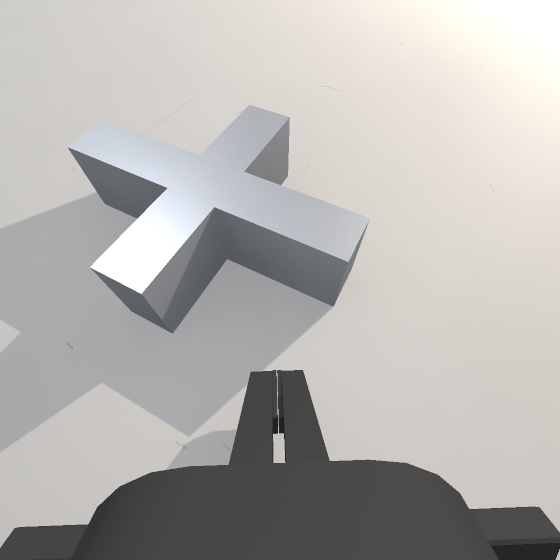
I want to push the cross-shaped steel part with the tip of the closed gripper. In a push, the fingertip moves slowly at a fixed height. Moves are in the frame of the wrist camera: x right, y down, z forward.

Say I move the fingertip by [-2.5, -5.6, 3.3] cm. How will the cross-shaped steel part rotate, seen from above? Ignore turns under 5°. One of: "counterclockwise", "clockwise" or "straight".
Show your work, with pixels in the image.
The push goes from [277, 377] to [220, 227].
In the image, it goes mostly up.
The center of mass is at [214, 209]. Projected to the push's height, it's at [216, 218].
The push's line passes through the center of mass.
Pushing up, through the center of mass, slides it with almost no turn.
Answer: straight

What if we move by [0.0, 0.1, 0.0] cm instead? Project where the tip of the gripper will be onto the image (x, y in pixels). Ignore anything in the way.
[277, 379]

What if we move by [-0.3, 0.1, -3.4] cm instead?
[260, 426]
